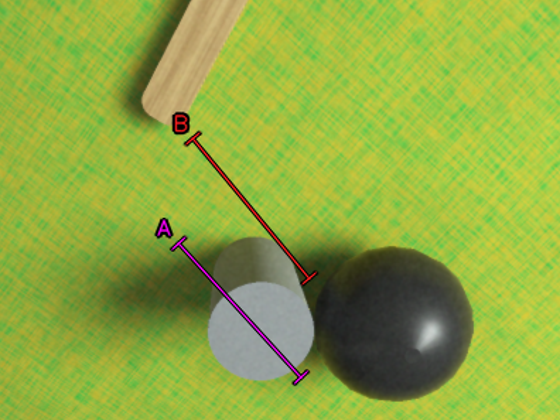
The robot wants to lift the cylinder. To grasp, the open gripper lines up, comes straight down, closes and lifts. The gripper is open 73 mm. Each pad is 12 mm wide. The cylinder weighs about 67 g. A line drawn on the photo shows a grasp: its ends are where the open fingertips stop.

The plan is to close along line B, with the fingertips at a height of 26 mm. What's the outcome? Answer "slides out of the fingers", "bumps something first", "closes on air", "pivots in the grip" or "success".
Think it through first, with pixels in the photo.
Open fingertips: [192, 138] and [309, 278]
Way in: a finger hits the cylinder at [313, 326].
Answer: bumps something first
